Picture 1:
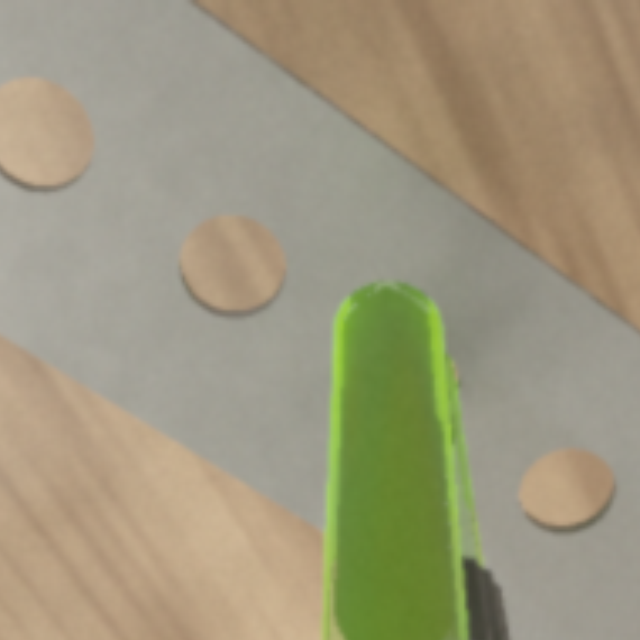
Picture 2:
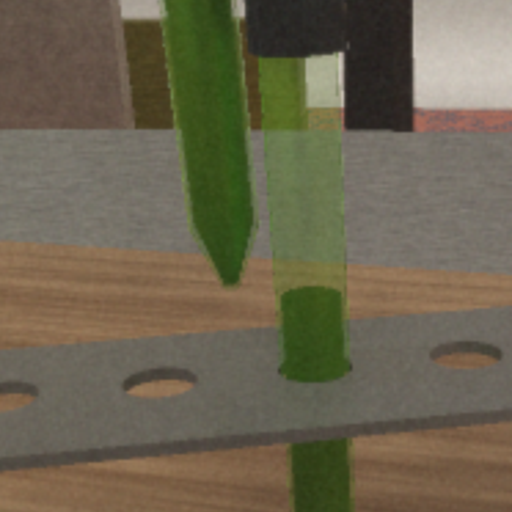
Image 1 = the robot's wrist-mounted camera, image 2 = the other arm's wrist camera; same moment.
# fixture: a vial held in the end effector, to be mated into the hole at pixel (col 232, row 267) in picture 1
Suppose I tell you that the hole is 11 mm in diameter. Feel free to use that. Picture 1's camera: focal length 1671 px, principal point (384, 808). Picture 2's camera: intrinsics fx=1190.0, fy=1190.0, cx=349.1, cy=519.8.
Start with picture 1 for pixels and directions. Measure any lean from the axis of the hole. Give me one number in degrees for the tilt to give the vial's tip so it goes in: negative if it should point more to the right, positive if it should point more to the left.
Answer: +2°
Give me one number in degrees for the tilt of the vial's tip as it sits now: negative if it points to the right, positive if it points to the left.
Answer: -2°
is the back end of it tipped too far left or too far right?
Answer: left
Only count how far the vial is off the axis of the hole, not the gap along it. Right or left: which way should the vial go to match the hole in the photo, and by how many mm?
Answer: Left, 15.5 mm
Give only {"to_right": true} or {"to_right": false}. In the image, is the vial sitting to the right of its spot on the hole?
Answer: {"to_right": true}
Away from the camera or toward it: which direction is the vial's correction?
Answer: Away from the camera.
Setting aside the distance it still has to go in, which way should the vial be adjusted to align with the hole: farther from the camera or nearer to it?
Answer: Farther
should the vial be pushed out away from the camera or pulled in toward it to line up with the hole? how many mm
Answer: pushed out away from the camera, 1.6 mm
